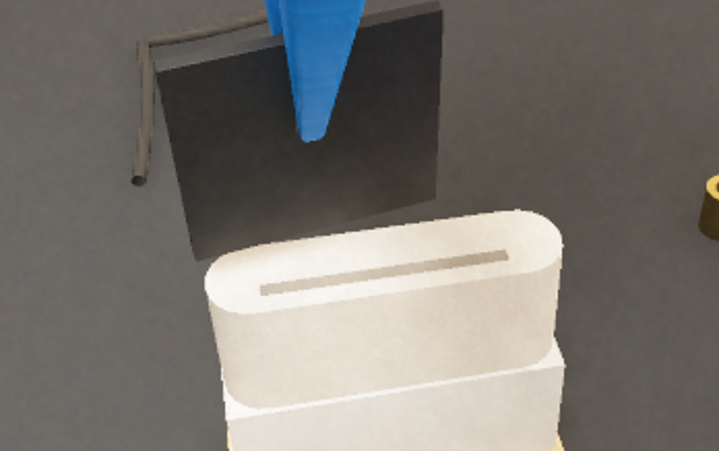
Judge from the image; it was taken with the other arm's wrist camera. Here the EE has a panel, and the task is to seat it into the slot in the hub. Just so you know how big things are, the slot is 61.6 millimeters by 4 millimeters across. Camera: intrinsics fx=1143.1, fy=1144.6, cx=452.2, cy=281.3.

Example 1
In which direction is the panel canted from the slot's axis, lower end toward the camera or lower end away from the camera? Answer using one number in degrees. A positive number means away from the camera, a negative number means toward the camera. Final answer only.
7.1

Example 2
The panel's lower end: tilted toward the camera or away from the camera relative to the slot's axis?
Away

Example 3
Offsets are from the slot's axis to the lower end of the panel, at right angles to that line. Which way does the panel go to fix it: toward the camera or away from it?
Toward the camera, 10.9 mm.

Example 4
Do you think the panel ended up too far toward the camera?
No

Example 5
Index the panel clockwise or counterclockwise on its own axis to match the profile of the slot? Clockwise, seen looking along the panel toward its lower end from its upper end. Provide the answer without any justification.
Clockwise

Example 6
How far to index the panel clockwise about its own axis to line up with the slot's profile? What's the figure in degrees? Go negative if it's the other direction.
9.3

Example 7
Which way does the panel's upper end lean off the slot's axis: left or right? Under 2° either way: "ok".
ok

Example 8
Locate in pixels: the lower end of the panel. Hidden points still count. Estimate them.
x=317, y=225

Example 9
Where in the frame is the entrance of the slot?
x=385, y=272

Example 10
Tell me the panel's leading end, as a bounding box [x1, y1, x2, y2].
[192, 190, 435, 262]

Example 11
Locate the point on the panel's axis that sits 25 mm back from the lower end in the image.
x=311, y=152

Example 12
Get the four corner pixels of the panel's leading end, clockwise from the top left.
x=192, y=252, x=430, y=190, x=435, y=199, x=196, y=262

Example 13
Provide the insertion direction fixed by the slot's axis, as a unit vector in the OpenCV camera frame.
[-0.01, 0.72, 0.70]

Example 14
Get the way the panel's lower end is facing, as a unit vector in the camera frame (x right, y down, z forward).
[-0.04, 0.63, 0.78]

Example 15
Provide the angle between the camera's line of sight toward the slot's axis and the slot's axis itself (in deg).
46.4°

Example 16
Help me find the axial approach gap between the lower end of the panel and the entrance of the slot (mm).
7.2 mm

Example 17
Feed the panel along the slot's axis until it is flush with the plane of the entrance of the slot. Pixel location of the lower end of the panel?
x=319, y=246

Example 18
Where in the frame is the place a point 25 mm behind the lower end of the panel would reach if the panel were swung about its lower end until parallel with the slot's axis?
x=309, y=143
